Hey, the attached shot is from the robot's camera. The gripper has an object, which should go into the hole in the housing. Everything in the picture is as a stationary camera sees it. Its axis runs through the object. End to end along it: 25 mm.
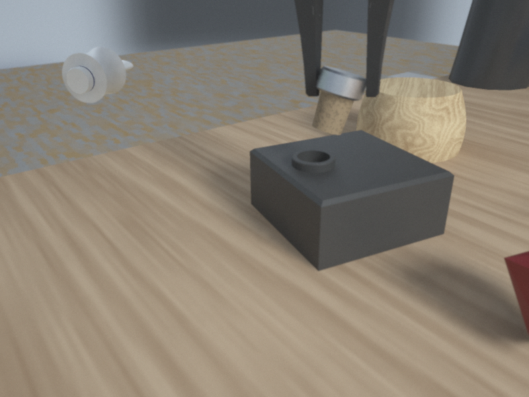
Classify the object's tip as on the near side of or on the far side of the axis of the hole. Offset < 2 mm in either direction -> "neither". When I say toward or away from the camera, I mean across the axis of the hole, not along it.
neither

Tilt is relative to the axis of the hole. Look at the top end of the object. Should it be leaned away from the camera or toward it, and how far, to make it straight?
Toward the camera, 7 degrees

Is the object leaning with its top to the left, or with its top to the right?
Top to the right

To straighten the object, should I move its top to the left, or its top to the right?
Top to the left
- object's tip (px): (326, 129)
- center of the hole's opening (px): (313, 156)
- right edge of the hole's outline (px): (330, 156)
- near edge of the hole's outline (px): (313, 162)
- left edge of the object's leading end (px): (312, 125)
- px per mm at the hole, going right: 2.3
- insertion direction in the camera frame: [0.01, 0.90, 0.44]
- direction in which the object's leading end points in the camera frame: [-0.26, 0.90, 0.35]

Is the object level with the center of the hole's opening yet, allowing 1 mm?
no
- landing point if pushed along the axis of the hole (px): (325, 157)
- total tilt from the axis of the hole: 17°
